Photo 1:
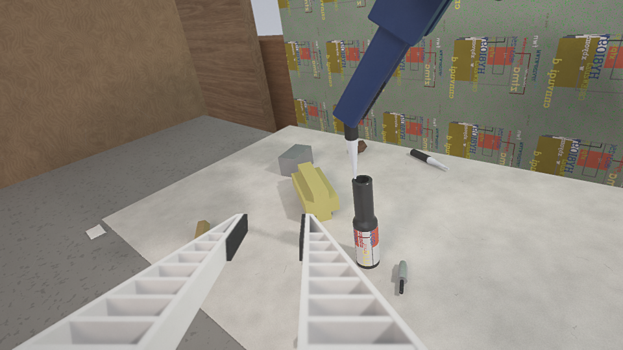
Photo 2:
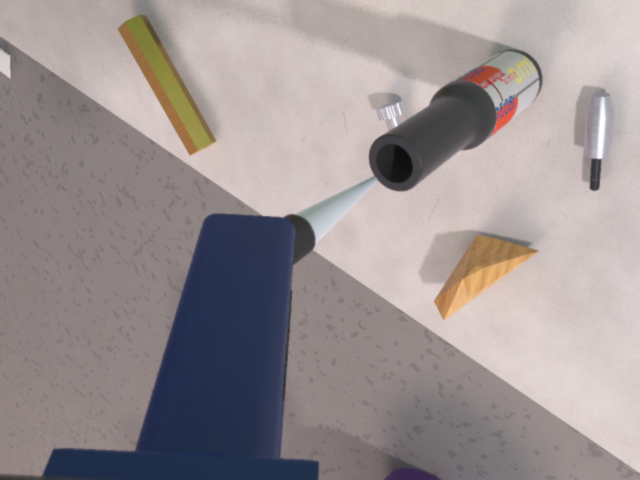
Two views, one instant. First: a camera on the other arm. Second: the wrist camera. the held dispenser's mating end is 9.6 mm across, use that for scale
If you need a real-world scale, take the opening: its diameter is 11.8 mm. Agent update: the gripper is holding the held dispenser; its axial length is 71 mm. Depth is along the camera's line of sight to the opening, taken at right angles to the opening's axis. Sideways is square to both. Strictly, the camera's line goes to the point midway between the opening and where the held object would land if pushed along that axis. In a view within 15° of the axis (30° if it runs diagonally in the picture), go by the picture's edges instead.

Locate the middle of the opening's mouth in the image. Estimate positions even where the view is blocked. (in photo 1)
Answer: [362, 179]
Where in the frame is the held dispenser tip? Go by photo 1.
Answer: [355, 178]
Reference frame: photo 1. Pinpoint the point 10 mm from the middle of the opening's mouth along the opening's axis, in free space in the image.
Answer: [361, 169]
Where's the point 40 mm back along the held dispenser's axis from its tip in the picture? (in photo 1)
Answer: [351, 133]
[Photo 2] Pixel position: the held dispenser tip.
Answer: [374, 179]
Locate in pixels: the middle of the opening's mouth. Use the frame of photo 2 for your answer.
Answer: [394, 163]
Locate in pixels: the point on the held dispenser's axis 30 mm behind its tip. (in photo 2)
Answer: [313, 222]
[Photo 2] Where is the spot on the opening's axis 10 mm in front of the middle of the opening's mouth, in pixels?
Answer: [376, 176]
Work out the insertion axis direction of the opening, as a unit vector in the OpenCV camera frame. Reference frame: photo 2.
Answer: [0.57, -0.43, 0.70]
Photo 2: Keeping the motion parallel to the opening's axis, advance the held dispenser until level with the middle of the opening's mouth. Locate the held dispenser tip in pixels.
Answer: [380, 175]
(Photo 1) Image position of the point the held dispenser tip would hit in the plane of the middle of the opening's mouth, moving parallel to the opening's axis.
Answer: [355, 181]
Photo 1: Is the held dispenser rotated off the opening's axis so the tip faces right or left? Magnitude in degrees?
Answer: 0 degrees
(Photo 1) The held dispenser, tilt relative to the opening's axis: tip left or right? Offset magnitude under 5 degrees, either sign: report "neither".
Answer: neither
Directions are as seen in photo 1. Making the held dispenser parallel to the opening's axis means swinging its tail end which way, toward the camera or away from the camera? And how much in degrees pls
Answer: 0 degrees
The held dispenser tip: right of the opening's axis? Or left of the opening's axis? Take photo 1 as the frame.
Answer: left
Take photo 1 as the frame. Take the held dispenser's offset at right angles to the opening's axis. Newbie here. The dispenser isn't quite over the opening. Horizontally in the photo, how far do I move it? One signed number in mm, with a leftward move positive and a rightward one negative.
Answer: -5.5 mm
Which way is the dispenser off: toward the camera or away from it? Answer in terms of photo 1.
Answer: Toward the camera, 3.0 mm.
